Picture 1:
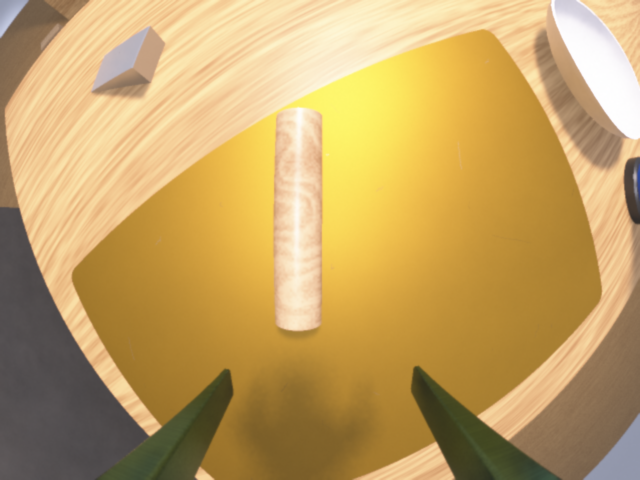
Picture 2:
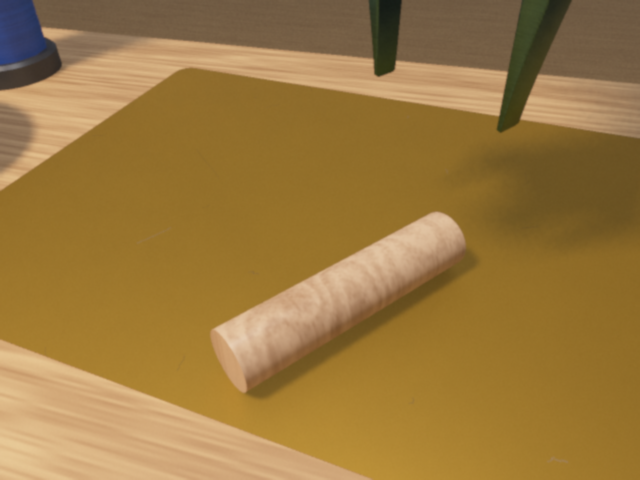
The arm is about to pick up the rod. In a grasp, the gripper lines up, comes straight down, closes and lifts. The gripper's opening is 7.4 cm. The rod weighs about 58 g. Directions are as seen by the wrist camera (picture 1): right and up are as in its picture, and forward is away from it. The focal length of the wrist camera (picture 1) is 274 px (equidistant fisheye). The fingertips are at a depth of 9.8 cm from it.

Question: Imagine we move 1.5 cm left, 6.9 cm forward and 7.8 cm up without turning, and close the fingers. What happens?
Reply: It's held firmly, and lifts cleanly.

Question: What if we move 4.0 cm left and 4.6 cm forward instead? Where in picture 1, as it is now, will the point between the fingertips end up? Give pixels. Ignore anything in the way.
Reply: [250, 341]

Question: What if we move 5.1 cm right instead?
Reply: [442, 375]

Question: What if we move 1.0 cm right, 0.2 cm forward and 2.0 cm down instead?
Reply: [345, 420]

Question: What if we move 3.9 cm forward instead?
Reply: [321, 348]

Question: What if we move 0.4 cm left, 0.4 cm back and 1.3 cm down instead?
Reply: [313, 415]

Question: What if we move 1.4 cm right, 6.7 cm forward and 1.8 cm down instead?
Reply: [342, 357]

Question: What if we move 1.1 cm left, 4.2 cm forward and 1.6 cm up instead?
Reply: [301, 319]
